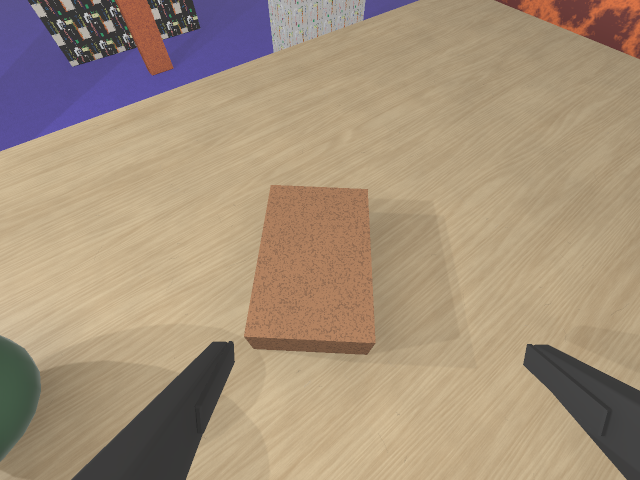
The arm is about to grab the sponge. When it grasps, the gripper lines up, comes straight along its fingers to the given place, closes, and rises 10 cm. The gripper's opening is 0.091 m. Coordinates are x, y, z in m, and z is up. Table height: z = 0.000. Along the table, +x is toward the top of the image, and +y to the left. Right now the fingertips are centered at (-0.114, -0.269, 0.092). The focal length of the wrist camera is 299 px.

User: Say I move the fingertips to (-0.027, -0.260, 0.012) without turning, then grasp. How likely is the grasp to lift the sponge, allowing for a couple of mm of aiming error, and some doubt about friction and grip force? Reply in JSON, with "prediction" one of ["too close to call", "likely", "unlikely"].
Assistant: {"prediction": "too close to call"}

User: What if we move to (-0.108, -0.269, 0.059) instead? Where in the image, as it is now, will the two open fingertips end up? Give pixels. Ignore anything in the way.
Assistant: (256, 353) and (474, 355)

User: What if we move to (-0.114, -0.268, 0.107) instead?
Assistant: (218, 339) and (555, 342)

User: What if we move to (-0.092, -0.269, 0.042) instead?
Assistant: (264, 325) and (448, 327)

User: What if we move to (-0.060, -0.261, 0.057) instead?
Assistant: (252, 253) and (431, 255)

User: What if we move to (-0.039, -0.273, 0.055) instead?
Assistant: (277, 222) and (442, 224)

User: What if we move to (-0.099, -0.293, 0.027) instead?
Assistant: (313, 347) and (485, 349)
